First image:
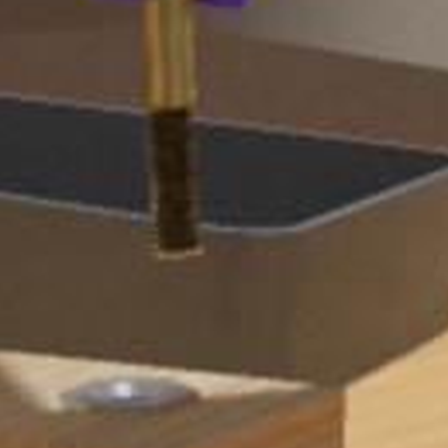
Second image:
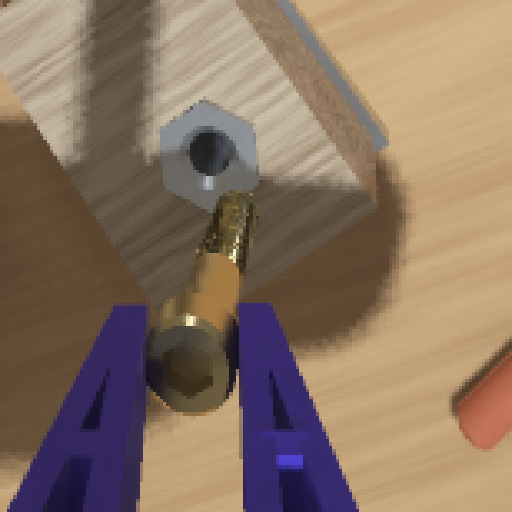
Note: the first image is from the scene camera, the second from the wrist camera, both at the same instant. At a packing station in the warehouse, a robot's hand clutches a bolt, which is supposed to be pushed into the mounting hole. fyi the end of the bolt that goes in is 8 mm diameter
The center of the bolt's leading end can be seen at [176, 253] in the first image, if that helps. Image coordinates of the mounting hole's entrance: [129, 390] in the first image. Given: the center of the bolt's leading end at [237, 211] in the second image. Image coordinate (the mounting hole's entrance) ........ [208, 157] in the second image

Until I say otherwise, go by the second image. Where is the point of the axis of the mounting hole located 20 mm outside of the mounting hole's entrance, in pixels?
[191, 206]
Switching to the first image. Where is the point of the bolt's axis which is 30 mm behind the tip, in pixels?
[166, 53]
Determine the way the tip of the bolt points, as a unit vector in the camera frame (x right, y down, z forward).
[0.08, 0.94, 0.32]
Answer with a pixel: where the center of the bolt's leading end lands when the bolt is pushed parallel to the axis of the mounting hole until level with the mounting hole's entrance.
[178, 385]
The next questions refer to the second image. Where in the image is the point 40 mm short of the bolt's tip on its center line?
[193, 350]
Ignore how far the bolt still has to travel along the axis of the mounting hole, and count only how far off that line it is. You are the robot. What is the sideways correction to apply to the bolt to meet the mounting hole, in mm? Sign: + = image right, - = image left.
-8 mm
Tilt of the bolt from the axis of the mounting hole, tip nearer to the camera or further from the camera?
further
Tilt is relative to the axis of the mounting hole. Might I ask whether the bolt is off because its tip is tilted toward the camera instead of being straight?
No
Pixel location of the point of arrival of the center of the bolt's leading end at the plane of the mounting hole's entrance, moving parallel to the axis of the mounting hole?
[250, 159]
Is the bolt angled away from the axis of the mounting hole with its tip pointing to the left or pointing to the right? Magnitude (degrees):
right, 2.1°
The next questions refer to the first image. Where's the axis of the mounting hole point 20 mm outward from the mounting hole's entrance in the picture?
[126, 263]
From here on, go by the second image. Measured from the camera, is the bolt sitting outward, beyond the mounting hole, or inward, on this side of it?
Inward
